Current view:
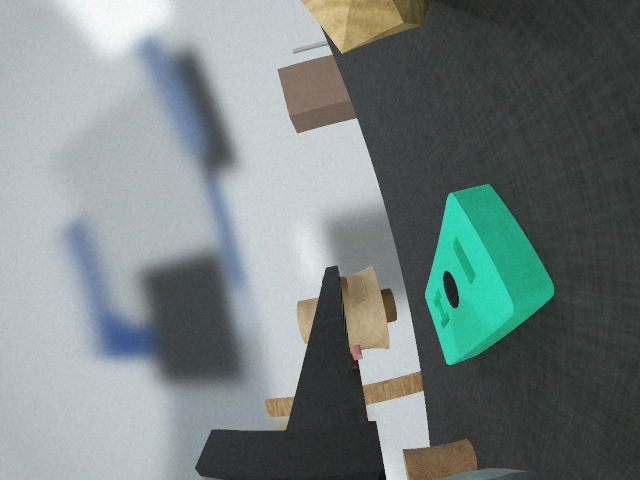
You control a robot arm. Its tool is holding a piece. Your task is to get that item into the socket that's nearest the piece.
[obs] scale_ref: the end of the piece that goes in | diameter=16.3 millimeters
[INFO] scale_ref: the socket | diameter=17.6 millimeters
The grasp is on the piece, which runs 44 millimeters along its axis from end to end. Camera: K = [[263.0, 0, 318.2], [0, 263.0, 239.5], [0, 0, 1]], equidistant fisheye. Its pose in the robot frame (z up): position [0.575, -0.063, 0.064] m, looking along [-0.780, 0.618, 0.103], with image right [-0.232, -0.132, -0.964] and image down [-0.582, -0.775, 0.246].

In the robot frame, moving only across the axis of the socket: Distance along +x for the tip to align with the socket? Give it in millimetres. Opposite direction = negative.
1

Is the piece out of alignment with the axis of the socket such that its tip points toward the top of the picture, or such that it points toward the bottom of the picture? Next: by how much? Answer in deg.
2° down

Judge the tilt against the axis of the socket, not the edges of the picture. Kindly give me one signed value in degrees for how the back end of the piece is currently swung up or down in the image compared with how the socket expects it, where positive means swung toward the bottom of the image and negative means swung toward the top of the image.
-2°

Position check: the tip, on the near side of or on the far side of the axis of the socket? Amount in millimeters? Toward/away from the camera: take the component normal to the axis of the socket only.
2 mm to the far side

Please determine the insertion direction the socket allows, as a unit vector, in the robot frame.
[0.00, 0.00, -1.00]

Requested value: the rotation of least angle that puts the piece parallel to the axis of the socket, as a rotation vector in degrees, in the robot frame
[1, -1, 0]

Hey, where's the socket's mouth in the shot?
(450, 289)

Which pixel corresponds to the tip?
(393, 304)

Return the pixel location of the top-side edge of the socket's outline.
(445, 272)

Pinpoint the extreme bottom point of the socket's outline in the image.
(455, 307)

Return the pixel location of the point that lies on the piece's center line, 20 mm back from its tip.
(352, 313)

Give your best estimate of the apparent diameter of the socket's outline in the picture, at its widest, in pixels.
36

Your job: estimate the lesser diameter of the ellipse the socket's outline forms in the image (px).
12

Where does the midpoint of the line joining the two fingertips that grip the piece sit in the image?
(342, 310)

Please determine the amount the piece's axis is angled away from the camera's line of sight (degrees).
83

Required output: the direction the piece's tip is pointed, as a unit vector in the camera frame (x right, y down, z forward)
[0.97, -0.22, -0.10]

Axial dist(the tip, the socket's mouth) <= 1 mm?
no

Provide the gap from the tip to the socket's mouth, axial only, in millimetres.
29

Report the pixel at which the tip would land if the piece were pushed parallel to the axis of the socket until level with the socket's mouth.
(449, 287)
